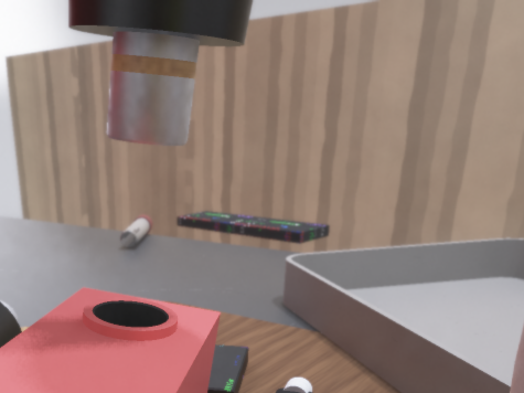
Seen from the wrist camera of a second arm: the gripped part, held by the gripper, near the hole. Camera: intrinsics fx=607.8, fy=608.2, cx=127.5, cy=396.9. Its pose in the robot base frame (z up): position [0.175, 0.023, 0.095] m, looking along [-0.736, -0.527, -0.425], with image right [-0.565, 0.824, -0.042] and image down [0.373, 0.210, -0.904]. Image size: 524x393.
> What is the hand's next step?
It's lined up and straight, so slide it straight in.
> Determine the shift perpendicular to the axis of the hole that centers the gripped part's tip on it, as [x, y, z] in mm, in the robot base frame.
[0.2, 0.2, 0.0]
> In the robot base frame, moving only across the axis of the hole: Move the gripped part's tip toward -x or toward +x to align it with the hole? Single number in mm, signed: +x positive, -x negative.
0.2
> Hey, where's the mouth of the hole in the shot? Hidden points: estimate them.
(130,313)
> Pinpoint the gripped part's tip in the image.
(146,140)
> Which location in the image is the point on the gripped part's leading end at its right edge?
(184,144)
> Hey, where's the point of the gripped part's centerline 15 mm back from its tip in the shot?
(153,71)
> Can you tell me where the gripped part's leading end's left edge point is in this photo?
(108,136)
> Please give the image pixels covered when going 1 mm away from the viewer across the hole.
1.2
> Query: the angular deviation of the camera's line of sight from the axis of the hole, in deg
70
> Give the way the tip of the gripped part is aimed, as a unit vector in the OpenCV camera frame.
[-0.09, 0.88, 0.46]
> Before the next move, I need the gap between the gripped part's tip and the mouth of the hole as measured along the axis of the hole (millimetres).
44.6
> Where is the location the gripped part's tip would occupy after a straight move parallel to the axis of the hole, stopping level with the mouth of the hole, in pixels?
(130,312)
